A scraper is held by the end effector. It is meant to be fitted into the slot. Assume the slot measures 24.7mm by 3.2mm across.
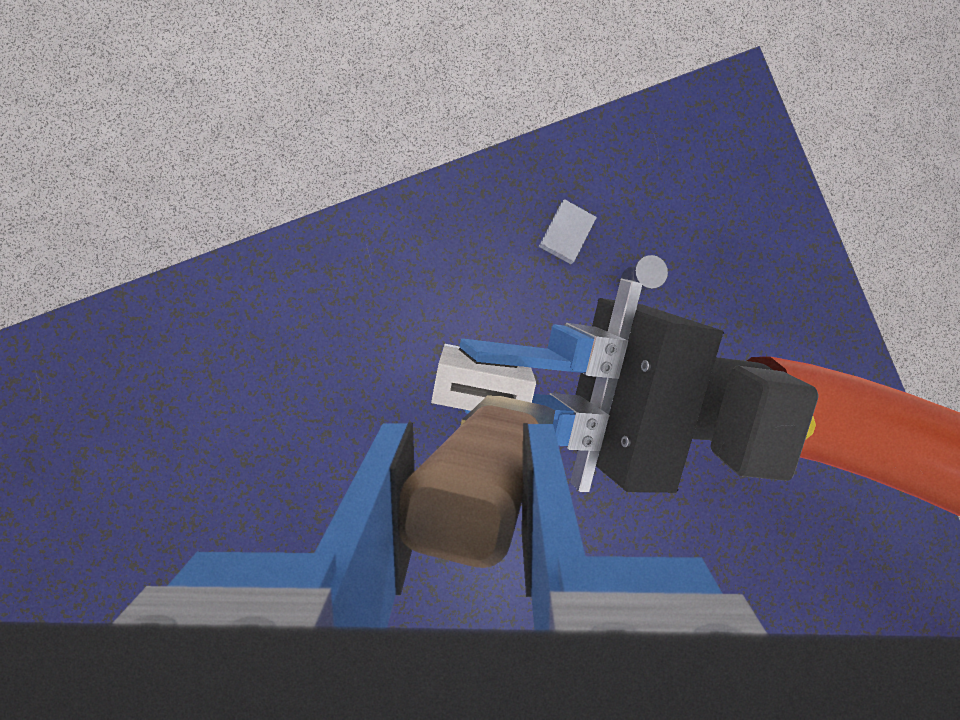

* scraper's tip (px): [522, 401]
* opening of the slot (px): [483, 393]
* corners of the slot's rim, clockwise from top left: [451, 382], [516, 395], [514, 403], [450, 390]
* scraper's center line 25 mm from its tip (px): [515, 413]
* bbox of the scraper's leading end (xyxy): [499, 395, 545, 407]
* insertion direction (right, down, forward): [0.00, -0.22, 0.98]
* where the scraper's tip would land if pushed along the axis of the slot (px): [519, 389]
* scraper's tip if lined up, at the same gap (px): [483, 405]

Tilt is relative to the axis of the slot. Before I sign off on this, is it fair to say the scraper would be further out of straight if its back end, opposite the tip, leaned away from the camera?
No

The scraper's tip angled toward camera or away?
away

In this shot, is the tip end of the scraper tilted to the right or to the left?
It's tilted to the right.

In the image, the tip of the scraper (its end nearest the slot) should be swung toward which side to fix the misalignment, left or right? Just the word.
left

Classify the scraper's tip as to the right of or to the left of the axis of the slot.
right

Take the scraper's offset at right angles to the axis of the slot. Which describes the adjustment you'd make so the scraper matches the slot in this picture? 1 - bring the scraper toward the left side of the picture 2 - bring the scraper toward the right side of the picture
1

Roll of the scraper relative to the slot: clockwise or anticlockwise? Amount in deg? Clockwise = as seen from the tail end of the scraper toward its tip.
anticlockwise, 1 degree

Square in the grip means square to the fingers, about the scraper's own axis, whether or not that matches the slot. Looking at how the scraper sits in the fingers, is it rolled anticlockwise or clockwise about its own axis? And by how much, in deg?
clockwise, 11 degrees
